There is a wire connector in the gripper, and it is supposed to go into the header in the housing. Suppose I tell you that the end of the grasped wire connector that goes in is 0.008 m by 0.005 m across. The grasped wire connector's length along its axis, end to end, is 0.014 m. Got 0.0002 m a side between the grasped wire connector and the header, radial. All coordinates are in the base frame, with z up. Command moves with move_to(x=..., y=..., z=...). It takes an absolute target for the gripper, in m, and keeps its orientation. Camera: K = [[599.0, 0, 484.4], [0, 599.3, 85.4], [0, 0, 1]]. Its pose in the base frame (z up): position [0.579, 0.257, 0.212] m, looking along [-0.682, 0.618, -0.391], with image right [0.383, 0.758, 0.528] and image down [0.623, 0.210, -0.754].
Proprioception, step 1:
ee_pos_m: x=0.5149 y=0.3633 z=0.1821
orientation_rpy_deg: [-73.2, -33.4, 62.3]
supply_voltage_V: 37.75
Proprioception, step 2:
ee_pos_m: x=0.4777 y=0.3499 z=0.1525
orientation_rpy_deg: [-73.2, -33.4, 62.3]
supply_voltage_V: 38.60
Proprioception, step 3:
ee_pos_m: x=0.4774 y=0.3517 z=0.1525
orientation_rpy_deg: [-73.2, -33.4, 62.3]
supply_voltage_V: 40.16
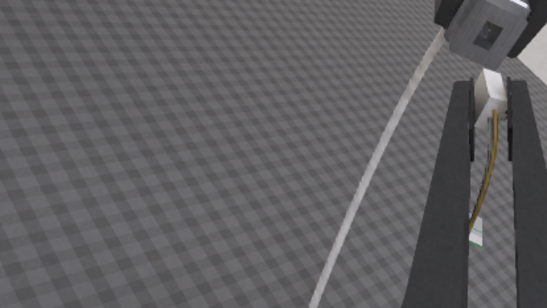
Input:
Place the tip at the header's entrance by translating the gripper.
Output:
move_to(x=0.4595, y=0.3584, z=0.1572)
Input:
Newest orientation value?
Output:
[-73.2, -33.4, 62.3]
